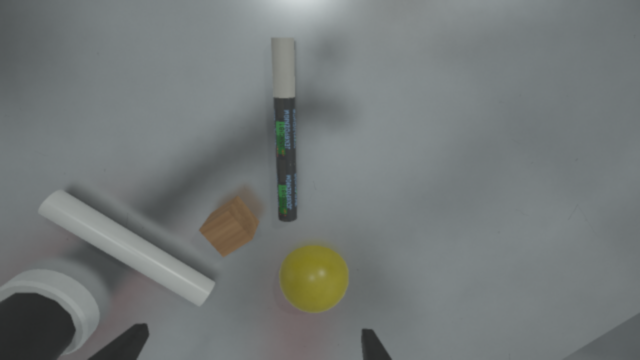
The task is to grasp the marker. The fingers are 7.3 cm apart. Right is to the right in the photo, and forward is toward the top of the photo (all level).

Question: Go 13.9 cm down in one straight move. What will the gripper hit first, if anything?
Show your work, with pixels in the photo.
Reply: Path of the gripper's tip: (254, 332) to (293, 183)
Height above the table: 17.4 cm to 3.4 cm
Nothing is in the way.
Answer: Nothing
